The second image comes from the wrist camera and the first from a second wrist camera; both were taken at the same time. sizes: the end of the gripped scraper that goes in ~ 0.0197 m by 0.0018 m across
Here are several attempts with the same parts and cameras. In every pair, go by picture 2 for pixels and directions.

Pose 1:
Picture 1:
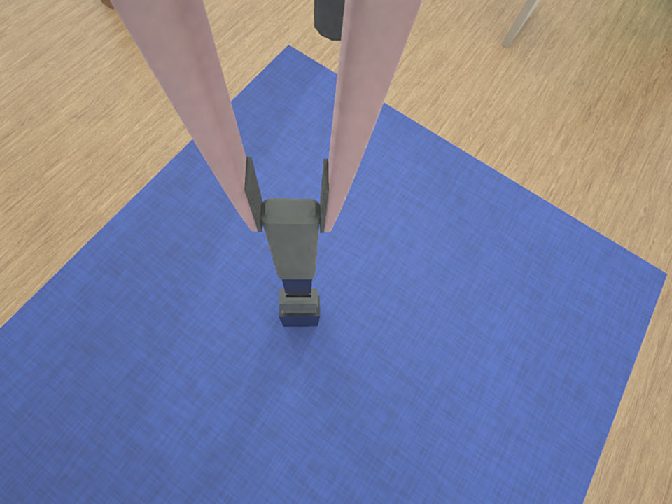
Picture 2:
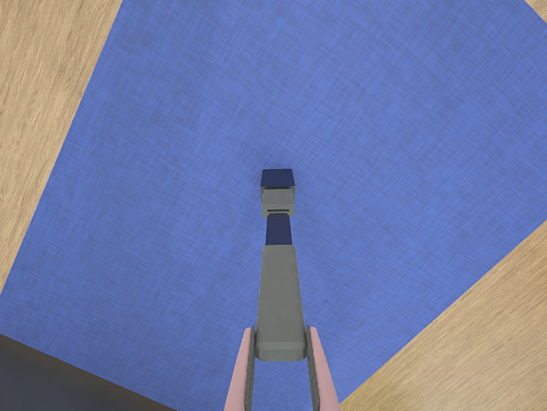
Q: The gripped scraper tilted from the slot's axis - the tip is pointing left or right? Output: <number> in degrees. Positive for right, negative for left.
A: 0

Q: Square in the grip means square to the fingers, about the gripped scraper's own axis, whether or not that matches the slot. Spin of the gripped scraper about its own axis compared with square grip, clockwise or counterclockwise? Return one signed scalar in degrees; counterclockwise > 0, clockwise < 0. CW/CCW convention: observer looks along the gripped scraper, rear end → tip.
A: 0

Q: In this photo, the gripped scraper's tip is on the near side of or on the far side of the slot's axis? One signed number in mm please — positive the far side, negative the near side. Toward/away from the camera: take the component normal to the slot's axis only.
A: 0
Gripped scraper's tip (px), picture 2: (278, 213)
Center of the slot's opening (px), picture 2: (278, 210)
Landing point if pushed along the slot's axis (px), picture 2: (278, 210)
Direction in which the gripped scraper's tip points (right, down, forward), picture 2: [0.01, -0.37, 0.93]

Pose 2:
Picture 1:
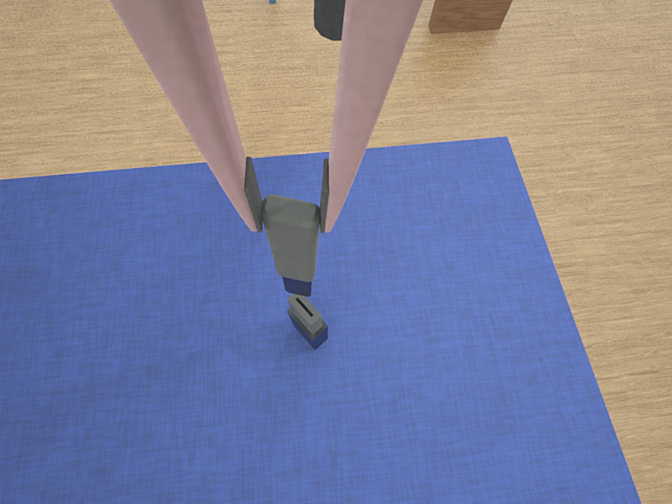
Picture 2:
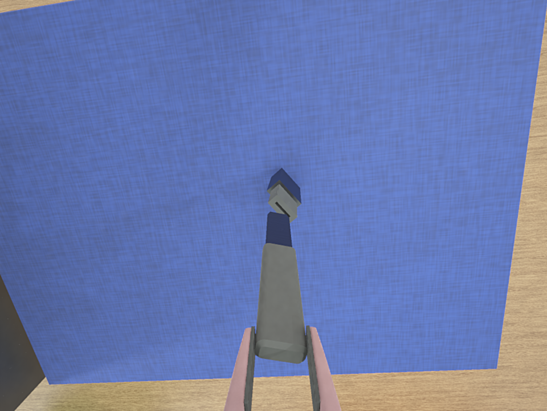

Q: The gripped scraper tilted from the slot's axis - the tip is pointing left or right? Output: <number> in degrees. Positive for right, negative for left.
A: -4

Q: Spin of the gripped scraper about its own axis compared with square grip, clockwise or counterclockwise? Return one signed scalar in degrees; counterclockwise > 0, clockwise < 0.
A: -13

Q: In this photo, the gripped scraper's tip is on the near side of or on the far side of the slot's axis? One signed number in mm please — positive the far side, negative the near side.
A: -4
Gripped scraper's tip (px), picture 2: (278, 213)
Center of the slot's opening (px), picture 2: (282, 209)
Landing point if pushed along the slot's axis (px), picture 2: (279, 205)
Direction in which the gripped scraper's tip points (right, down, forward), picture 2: [0.01, -0.37, 0.93]

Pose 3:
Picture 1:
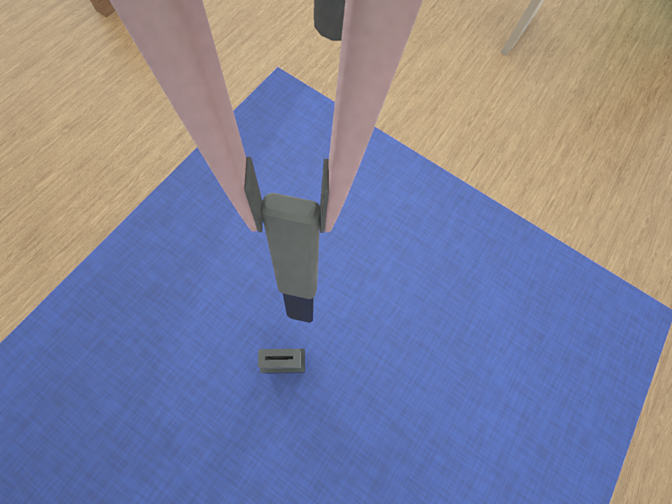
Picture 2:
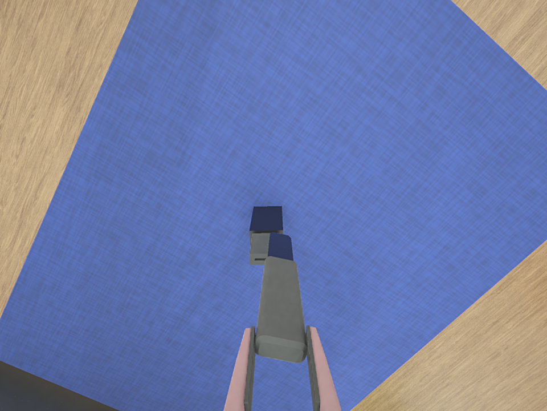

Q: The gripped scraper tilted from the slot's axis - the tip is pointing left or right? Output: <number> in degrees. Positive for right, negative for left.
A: 1

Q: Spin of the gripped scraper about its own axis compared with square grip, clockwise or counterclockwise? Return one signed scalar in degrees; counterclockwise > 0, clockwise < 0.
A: -13

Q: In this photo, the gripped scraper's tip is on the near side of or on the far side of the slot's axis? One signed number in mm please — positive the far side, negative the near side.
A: -28
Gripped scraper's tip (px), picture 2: (280, 234)
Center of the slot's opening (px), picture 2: (265, 259)
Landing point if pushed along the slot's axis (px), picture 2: (280, 233)
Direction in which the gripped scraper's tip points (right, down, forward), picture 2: [0.02, -0.24, 0.97]

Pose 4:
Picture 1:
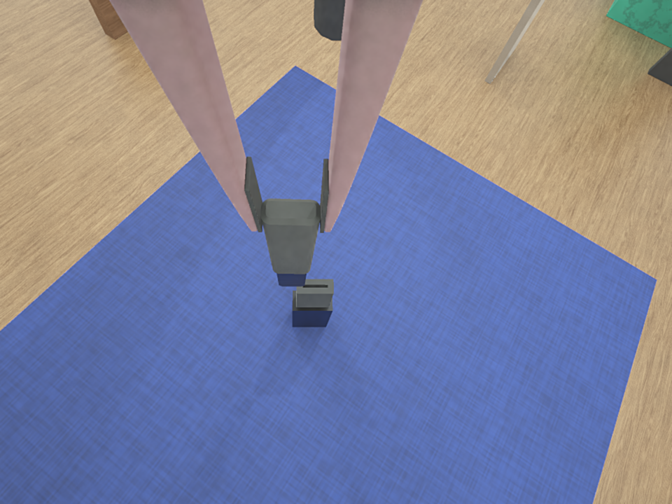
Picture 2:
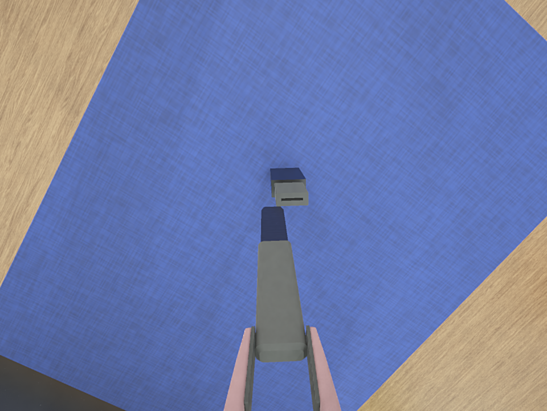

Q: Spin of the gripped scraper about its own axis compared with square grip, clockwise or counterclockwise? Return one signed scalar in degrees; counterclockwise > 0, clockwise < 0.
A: 0

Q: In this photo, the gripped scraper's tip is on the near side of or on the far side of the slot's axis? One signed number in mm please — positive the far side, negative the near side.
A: 0
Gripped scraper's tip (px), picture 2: (272, 207)
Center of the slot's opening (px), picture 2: (292, 199)
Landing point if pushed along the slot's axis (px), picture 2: (271, 203)
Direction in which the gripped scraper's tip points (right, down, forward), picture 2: [-0.03, -0.41, 0.91]
